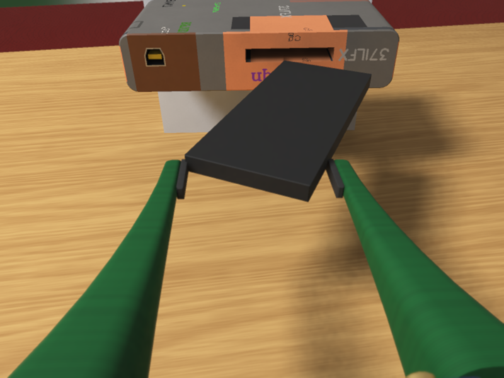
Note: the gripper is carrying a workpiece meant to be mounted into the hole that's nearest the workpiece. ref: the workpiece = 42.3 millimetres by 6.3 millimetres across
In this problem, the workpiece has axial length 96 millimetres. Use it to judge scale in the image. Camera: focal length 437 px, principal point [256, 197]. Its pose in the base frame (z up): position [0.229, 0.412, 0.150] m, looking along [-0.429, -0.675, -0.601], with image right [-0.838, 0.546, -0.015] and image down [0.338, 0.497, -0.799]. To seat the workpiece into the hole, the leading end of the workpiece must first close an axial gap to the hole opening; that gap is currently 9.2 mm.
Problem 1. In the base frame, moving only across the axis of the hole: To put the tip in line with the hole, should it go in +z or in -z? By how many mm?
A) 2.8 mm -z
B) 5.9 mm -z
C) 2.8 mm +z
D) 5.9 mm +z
D
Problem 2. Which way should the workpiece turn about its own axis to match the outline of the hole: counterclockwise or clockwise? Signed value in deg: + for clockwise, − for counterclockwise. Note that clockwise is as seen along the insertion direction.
-2
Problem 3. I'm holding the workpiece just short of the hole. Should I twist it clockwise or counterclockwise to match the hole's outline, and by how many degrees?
Counterclockwise, 2 degrees.
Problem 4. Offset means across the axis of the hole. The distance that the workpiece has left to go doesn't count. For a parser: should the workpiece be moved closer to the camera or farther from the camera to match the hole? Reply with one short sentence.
It should be moved closer to the camera.
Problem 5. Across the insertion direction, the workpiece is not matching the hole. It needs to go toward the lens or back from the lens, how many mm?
Toward the lens, 10.8 mm.
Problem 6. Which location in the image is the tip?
[326, 73]
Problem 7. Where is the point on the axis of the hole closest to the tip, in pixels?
[290, 61]
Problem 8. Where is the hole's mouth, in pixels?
[289, 54]
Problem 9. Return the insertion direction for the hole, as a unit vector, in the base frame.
[-0.54, -0.84, 0.00]
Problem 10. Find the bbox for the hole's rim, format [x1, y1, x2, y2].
[245, 47, 334, 62]
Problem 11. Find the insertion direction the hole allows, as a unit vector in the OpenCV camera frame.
[0.00, -0.60, 0.80]
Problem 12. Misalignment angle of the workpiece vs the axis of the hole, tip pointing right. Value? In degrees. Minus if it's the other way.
22
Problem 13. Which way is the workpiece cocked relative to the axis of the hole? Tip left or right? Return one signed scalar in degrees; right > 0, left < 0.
22
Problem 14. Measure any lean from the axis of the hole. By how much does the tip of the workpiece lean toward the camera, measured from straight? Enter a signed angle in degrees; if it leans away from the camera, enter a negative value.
-8°
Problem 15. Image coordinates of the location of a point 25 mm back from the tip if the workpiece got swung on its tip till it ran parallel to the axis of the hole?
[333, 95]
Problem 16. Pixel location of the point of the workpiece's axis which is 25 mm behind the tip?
[310, 92]
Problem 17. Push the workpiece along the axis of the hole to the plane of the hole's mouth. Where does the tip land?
[323, 66]
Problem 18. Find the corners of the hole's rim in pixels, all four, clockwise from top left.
[245, 48], [334, 47], [333, 61], [245, 62]
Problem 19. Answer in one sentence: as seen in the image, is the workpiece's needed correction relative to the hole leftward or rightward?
Its needed correction is leftward.
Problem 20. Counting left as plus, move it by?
14.3 mm
